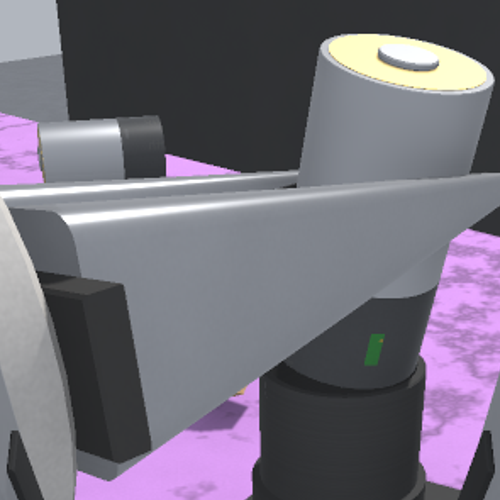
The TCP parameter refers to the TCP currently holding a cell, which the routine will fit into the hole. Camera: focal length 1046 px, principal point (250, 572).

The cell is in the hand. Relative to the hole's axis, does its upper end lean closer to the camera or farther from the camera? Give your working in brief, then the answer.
If it were straight, the cell would be seen about 68° from end-on
It's seen about 61° from end-on
Its upper end leans 68 - 61 = 7° closer to the camera, so its lower end points farther from the camera
Final answer: Closer
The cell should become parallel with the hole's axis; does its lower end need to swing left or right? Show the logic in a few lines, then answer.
Lower end at (343, 349)
50 mm back along its center line: (394, 121)
If it were straight, that would be at (352, 109)
The difference has a component of 41.7 px right
At about 5.17 px/mm, that's 41.7 / 5.17 = 8.1 mm
Its upper end leans asin(8.1 / 50) = 9° that way, so its lower end points left
Final answer: Right
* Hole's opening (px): (342, 363)
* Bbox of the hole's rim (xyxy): [268, 335, 417, 394]
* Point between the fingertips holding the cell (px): (413, 181)
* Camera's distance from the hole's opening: 24.2 cm
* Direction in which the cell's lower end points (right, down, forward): [-0.13, 0.73, 0.67]
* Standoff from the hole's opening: 3.3 mm
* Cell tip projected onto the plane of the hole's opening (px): (343, 363)
